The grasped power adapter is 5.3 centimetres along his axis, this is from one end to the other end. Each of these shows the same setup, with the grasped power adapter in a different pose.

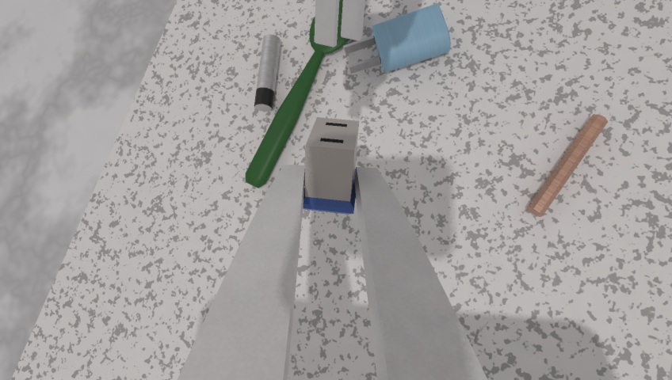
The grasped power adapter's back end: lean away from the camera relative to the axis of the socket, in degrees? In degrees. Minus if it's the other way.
1
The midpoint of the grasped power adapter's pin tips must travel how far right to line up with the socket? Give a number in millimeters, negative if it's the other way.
0.1
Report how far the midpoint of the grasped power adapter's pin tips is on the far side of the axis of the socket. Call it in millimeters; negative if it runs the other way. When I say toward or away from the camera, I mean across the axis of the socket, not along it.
-2.6
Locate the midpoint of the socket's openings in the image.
(334,132)
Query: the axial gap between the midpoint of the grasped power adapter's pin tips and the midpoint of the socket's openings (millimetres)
28.5

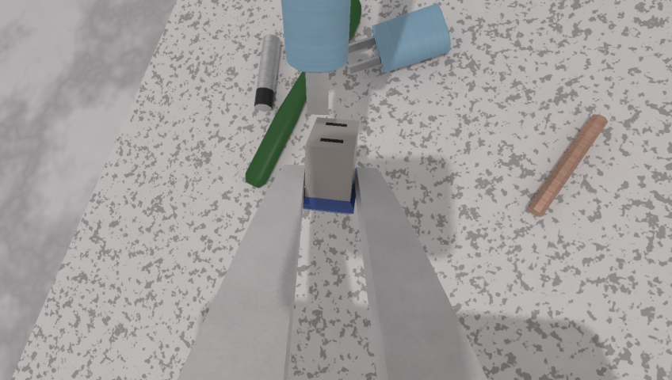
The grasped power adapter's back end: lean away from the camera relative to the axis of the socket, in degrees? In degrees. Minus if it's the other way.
-16
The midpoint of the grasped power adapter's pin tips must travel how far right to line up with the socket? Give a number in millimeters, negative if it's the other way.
5.3
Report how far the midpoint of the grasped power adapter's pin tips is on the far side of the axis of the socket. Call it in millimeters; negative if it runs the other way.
0.3
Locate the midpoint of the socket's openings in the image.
(334,132)
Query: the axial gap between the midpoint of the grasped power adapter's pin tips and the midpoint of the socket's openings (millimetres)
10.1

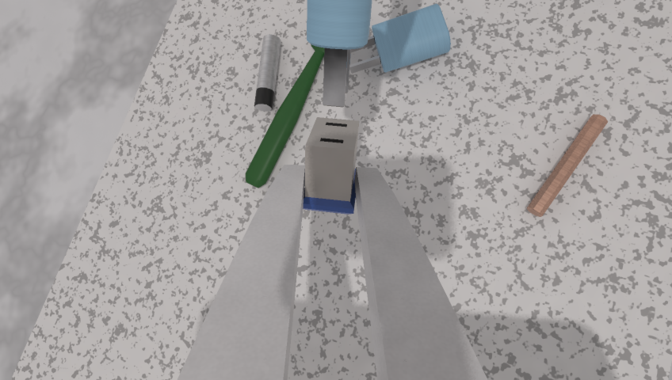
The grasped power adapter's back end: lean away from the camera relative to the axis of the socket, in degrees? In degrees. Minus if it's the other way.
0
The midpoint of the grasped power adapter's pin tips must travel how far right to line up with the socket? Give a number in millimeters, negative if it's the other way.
0.0
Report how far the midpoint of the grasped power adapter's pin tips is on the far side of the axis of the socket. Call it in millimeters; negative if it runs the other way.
0.0
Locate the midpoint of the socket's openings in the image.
(334,132)
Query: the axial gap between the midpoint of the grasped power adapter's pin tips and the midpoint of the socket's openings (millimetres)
11.2

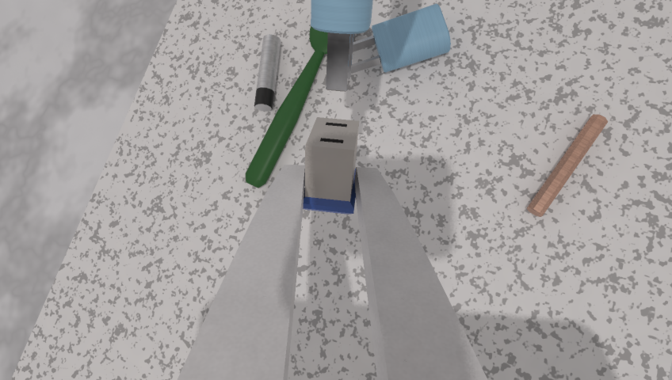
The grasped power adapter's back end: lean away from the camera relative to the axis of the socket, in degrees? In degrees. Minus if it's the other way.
0
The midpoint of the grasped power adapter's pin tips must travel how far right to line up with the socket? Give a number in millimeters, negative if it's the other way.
-0.6
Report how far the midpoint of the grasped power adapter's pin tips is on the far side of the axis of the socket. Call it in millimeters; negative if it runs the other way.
6.3
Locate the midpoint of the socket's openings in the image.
(334,132)
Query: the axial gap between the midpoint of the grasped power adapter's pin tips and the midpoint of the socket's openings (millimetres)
13.8

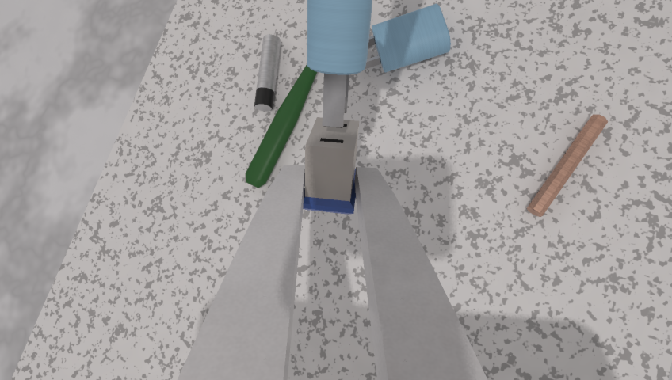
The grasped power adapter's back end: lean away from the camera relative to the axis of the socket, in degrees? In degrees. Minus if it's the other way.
0
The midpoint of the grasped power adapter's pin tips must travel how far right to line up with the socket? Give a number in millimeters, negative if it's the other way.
-0.1
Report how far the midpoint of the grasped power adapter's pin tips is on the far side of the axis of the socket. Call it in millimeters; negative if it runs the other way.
0.0
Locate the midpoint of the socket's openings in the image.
(334,132)
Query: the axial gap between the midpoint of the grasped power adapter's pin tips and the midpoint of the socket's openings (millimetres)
4.5

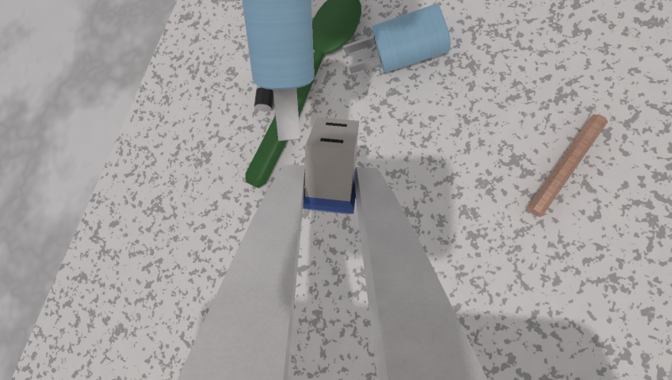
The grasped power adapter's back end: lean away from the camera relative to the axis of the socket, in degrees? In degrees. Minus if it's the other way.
-3
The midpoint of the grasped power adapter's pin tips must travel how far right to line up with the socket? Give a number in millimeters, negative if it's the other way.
14.7
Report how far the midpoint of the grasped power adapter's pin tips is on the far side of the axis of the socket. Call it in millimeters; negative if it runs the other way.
-4.8
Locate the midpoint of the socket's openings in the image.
(334,132)
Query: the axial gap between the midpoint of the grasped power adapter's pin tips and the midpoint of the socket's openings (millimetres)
2.5

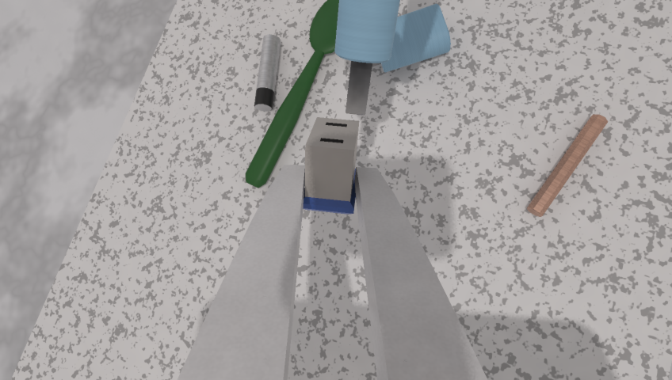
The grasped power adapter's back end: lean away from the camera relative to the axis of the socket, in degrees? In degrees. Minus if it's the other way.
0
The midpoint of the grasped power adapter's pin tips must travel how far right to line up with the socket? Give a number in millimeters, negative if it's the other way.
-6.4
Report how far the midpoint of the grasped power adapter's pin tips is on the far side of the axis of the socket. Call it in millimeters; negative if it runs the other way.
6.9
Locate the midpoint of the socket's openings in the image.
(334,132)
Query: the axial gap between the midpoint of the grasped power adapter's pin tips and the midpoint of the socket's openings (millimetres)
6.4

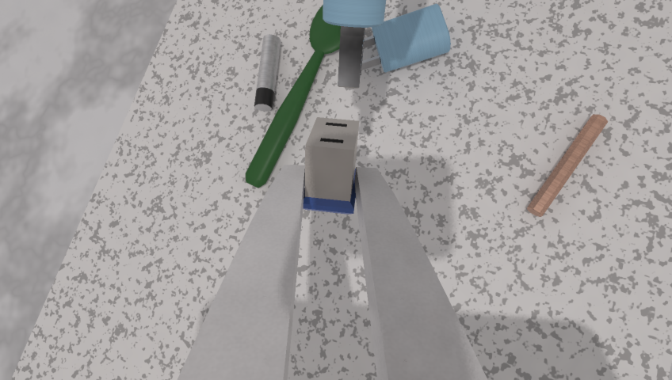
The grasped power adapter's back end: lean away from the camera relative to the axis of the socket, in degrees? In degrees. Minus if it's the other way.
0
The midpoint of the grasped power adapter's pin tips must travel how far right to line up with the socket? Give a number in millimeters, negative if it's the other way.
-3.9
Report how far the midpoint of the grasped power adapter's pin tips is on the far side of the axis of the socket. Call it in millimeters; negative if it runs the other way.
2.5
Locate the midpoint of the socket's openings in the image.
(334,132)
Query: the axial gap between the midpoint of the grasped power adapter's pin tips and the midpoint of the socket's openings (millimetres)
16.3
